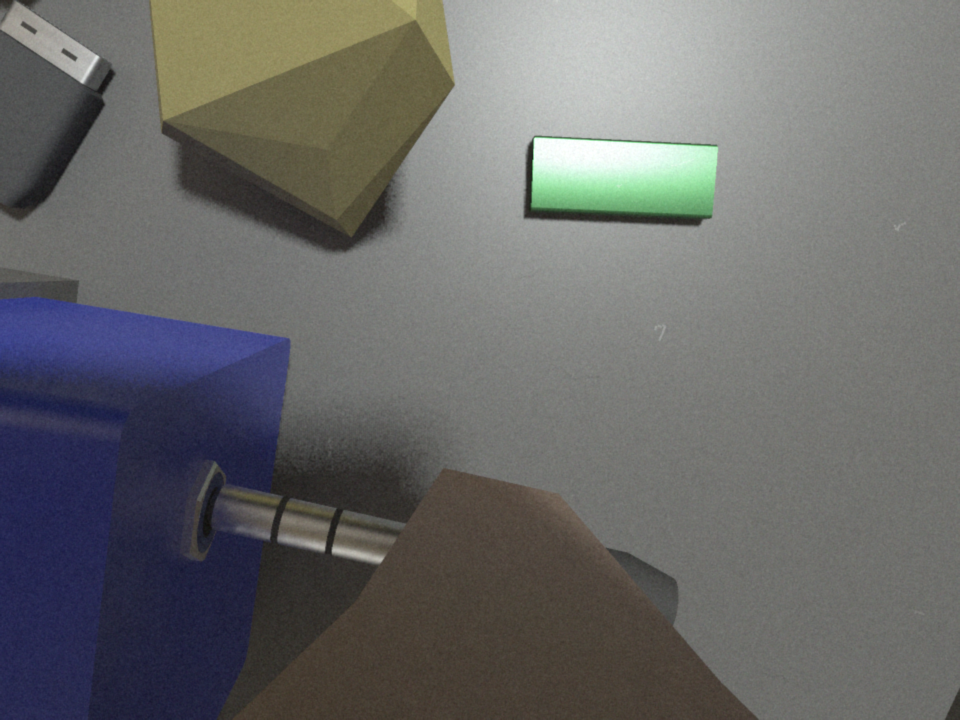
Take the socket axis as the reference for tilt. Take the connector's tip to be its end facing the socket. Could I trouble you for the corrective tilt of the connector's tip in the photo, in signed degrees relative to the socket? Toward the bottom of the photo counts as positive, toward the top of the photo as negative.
+4°

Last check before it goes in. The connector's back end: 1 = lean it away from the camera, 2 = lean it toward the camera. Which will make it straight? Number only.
1

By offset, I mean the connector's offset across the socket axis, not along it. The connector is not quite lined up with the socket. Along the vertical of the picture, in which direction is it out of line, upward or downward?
Upward

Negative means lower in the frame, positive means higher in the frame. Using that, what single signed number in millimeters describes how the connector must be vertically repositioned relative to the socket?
-1 mm

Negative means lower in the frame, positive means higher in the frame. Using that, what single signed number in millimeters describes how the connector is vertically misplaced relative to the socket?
+1 mm
